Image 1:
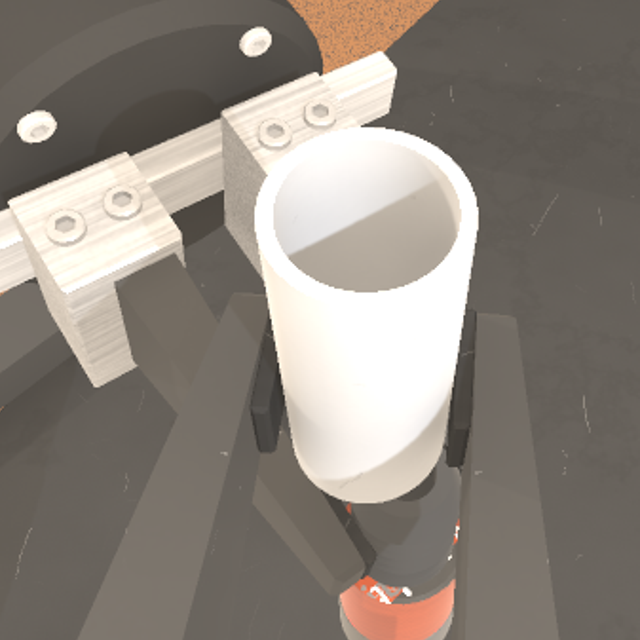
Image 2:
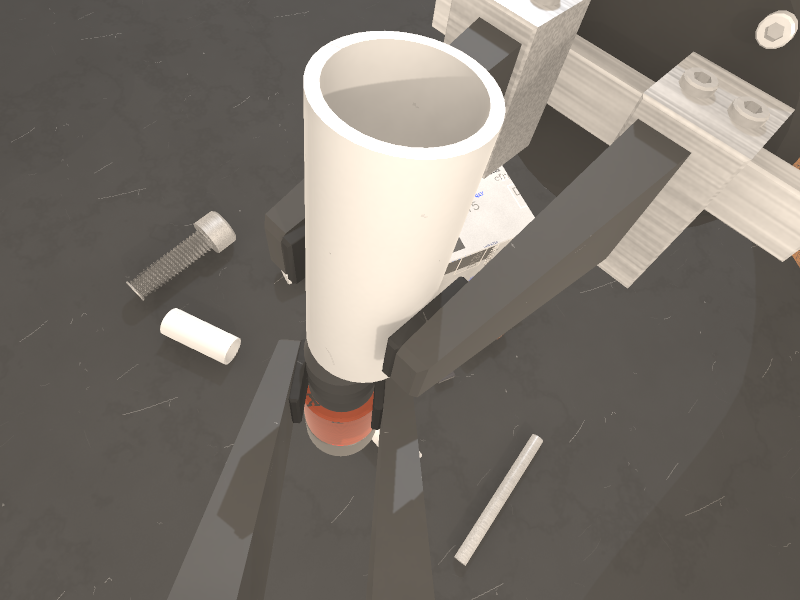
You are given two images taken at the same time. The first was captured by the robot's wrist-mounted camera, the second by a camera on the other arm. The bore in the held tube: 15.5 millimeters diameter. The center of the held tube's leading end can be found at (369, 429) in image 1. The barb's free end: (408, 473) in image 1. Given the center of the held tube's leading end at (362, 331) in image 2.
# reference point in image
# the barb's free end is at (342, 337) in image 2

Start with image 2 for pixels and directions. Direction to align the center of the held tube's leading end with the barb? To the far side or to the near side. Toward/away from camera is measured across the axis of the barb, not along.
far side
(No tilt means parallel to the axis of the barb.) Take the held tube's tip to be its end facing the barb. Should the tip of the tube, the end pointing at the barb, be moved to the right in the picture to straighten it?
Yes
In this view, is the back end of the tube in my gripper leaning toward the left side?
No
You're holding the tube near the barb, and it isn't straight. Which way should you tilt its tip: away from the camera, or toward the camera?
away
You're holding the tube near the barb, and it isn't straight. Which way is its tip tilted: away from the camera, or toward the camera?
toward
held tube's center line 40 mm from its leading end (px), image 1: (368, 246)
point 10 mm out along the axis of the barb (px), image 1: (411, 438)
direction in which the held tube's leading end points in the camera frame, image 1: [-0.10, 0.59, 0.80]
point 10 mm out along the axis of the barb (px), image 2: (343, 312)
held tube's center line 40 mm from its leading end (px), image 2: (398, 135)
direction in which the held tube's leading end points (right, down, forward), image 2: [-0.15, 0.54, 0.83]
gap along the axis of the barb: 11 mm
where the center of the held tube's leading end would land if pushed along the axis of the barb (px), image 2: (360, 357)
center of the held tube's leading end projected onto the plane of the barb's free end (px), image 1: (369, 467)
